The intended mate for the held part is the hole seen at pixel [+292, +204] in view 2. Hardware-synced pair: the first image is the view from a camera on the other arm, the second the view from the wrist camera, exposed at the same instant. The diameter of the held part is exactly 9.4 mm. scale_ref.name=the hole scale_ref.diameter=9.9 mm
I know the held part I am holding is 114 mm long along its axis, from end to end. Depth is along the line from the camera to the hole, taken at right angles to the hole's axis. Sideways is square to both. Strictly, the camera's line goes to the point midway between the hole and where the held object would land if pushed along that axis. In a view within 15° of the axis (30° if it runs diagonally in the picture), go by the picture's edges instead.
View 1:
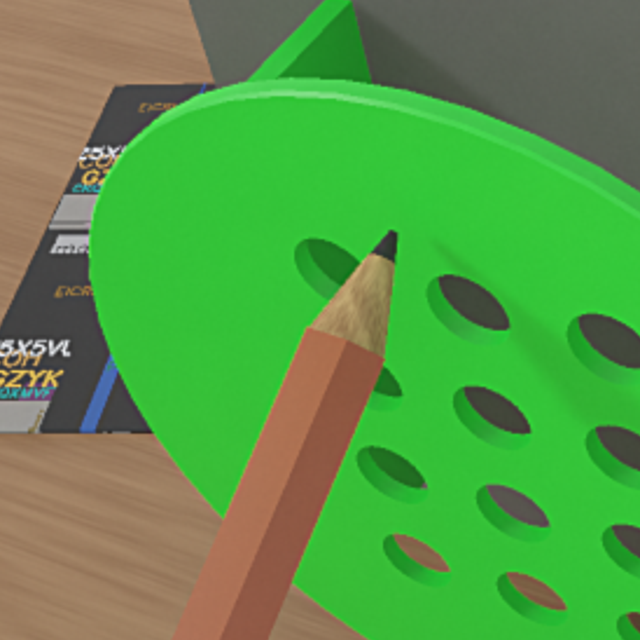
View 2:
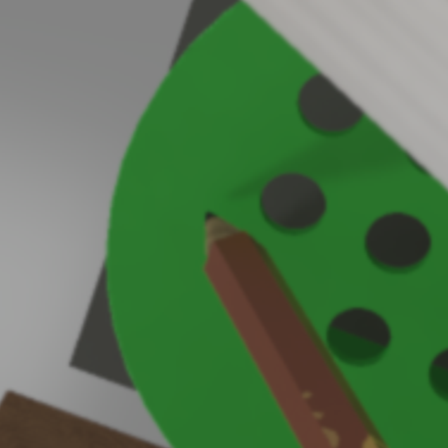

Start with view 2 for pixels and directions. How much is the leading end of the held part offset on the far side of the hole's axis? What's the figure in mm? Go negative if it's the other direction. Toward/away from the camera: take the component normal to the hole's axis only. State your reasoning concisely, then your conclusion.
View 2: leading end at [208, 214], hole at [292, 204]
View 1: leading end at [394, 231], hole at [468, 310]
Let g be the gap along the axis, d the offset away from view 2's camera, and s the offset to the right in view 2
s ≈ -11.1 mm
In view 2 it looks 5.1 mm out along the axis: 0.37 g + 0.93 d + 0.05 s = 5.1
In view 1 it looks -2.1 mm out along the axis: 0.82 g + 0.32 d + 0.48 s = -2.1
Solving: g = 1.9 mm, d = 5.3 mm
So: 5.3
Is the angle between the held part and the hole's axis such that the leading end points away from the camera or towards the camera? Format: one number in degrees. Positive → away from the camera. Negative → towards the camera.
-2
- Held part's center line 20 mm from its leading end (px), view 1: [315, 417]
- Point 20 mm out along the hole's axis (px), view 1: [367, 447]
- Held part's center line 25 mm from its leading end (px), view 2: [262, 307]
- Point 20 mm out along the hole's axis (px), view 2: [276, 256]
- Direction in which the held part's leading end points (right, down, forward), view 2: [-0.32, -0.53, 0.78]
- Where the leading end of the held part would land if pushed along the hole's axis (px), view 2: [210, 209]
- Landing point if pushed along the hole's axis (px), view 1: [404, 218]
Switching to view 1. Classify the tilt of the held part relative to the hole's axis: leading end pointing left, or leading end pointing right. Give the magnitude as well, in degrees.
15° left
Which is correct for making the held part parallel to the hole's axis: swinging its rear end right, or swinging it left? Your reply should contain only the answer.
Left
